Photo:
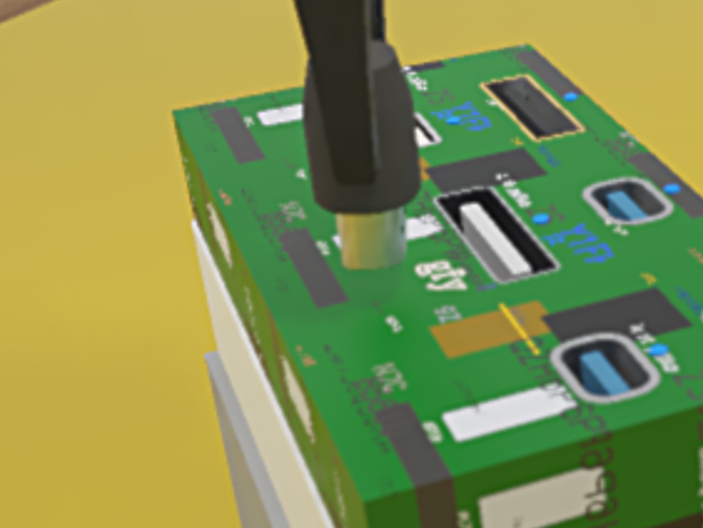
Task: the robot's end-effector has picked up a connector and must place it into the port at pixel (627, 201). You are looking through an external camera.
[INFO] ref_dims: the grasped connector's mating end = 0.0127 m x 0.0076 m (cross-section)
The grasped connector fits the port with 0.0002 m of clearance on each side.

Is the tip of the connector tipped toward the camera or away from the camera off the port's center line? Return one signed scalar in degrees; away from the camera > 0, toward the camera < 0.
-1

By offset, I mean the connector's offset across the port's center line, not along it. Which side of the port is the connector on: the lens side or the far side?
the lens side

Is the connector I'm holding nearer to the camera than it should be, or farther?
It's nearer than it should be.

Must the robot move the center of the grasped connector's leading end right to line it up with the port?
Yes

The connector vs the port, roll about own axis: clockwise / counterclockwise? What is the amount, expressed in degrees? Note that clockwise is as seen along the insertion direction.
18° clockwise

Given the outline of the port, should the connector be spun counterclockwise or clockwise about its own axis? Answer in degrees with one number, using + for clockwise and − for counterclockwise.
-18

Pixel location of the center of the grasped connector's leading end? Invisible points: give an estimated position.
[376, 248]

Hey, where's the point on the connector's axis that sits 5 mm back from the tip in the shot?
[371, 212]

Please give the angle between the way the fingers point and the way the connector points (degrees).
0

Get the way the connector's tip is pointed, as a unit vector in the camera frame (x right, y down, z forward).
[0.01, 0.90, 0.44]

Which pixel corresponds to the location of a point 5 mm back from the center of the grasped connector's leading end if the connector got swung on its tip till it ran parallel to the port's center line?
[370, 212]

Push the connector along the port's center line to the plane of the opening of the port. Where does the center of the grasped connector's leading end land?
[382, 291]

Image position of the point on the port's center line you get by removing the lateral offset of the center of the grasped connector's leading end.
[624, 160]
